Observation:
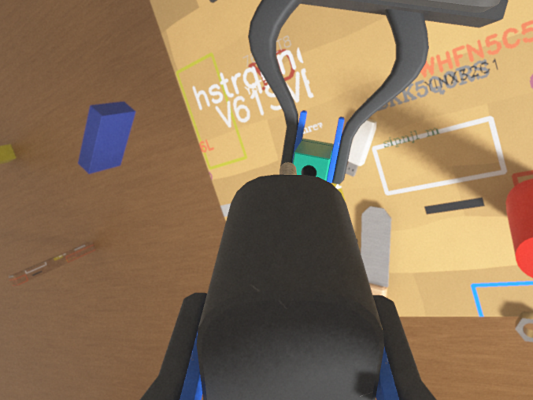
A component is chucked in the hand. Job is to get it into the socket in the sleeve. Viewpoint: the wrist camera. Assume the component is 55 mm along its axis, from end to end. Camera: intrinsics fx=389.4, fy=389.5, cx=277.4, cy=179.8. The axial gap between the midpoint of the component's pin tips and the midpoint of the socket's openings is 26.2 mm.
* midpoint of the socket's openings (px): [304, 198]
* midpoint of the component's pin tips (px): [287, 201]
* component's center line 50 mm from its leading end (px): [289, 355]
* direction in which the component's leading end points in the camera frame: [0.02, -0.43, 0.90]
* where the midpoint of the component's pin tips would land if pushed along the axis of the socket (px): [300, 173]
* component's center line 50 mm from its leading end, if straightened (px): [232, 316]
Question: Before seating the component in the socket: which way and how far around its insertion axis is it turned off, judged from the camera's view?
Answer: counterclockwise 7°
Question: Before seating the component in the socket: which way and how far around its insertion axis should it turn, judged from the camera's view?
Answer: clockwise 7°
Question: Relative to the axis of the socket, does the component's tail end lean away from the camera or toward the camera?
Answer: away
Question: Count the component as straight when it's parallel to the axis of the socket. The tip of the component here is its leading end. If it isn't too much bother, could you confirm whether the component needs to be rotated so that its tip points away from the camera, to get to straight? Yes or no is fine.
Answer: Yes
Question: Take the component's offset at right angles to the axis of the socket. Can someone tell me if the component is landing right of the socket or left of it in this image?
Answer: It's landing left of it.
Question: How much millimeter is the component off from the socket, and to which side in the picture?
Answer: 4.5 mm to the left
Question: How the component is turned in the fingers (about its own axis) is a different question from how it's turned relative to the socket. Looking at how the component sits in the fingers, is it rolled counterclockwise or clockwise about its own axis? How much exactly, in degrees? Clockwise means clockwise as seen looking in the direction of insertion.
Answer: 0 degrees
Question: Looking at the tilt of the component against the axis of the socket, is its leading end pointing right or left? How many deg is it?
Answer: left, 12 degrees
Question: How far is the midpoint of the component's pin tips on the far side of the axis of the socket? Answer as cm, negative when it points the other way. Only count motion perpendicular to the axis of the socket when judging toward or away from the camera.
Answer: -0.79
